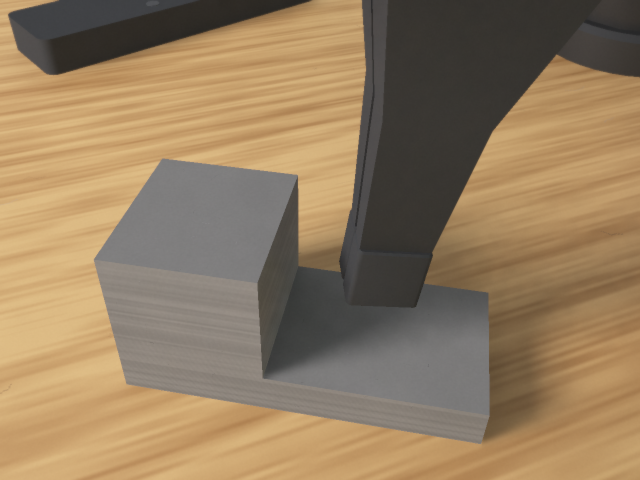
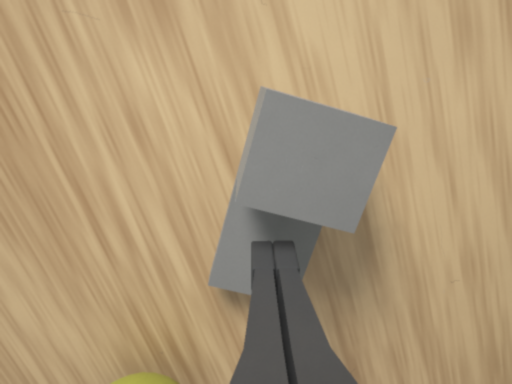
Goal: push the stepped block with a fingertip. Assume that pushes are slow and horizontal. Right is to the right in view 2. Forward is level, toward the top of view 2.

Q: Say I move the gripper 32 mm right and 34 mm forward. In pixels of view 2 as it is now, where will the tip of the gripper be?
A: (356, 178)

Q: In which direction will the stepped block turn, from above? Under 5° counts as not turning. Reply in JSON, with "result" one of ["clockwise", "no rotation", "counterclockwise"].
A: {"result": "counterclockwise"}

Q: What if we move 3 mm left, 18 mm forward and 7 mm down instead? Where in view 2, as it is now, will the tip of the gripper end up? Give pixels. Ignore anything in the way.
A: (264, 212)

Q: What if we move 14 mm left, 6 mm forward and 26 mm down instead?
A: (239, 221)

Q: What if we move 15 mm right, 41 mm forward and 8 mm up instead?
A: (317, 166)

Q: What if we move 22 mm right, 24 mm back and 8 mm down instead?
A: (315, 293)
